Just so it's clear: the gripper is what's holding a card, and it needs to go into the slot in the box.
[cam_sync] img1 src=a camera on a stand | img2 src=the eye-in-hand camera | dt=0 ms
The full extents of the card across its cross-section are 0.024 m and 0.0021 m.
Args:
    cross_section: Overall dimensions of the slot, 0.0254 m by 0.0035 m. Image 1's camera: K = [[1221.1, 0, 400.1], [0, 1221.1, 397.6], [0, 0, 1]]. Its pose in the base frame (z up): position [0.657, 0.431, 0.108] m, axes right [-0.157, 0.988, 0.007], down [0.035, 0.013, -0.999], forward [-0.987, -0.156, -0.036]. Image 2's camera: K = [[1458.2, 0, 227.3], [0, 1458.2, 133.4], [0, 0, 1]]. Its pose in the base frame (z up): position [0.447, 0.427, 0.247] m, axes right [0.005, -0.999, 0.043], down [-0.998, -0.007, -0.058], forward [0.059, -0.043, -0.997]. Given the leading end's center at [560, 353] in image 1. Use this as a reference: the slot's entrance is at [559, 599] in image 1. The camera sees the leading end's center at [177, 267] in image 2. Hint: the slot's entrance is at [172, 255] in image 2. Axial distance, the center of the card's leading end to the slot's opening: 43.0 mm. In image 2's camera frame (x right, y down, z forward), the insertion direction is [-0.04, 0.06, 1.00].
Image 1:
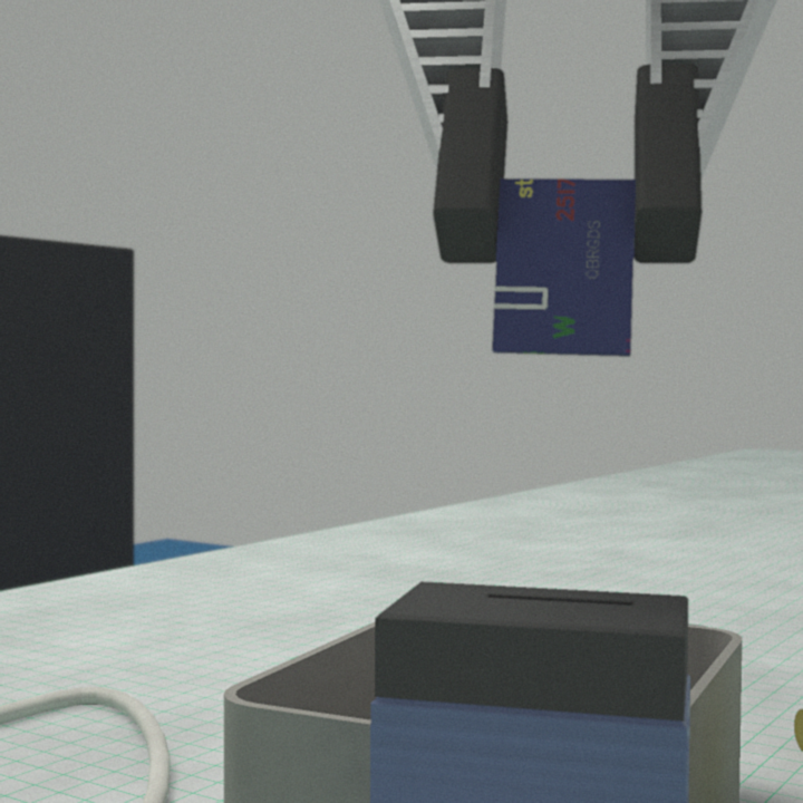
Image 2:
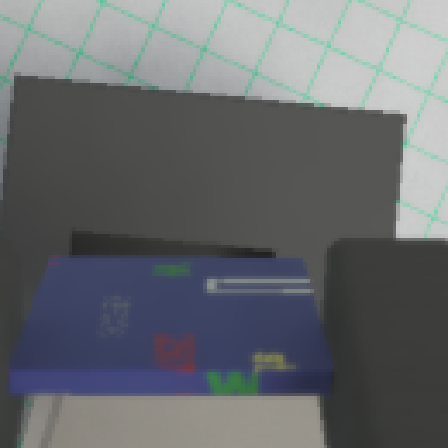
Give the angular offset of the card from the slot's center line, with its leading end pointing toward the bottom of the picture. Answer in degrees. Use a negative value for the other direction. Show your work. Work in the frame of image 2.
Leading end at [177, 267]
30 mm back along its center line: [171, 374]
If it were straight, that would be at [180, 280]
The difference has a component of 94.3 px toward the bottom of the picture
At about 13.42 px/mm, that's 94.3 / 13.42 = 7.0 mm
Its tail end leans asin(7.0 / 30) = 13° that way, so its leading end points toward the top of the picture
So: -13
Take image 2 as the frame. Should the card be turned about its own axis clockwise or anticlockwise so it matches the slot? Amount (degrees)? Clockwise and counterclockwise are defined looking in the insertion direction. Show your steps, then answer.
Across its leading end, its midline runs from [50, 266] to [302, 268]
Matched to the slot, that would run from [51, 255] to [301, 279]
So it's rolled about 5° anticlockwise
So: 5 degrees clockwise
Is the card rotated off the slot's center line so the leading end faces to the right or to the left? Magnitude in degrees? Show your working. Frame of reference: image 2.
Leading end at [177, 267]
30 mm back along its center line: [171, 374]
If it were straight, that would be at [180, 280]
The difference has a component of 8.5 px to the left
At about 13.35 px/mm, that's 8.5 / 13.35 = 0.6 mm
Its tail end leans asin(0.6 / 30) = 1° that way, so its leading end points to the right
So: 1 degree right
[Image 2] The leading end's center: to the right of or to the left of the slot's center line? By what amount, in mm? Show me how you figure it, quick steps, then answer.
Leading end at [177, 267], slot at [172, 255]
Gap along the axis ≈ 43.0 mm
Pushed straight in, it lands at [173, 256]
Its miss has a component of 1.8 px to the right
Scale that way ≈ 8.02 px/mm
Offset = 1.8 / 8.02 = 0.2 mm
So: 0.2 mm right
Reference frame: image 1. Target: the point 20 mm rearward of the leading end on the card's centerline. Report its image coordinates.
[565, 244]
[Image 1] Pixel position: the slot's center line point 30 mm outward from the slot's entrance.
[561, 428]
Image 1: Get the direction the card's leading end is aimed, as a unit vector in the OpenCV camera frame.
[-0.06, 0.98, -0.19]
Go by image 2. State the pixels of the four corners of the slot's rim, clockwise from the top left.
[71, 231], [274, 251], [272, 279], [68, 259]
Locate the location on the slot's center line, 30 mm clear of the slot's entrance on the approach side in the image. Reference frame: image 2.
[173, 262]
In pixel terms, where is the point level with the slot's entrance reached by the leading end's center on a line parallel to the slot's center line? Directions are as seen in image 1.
[557, 599]
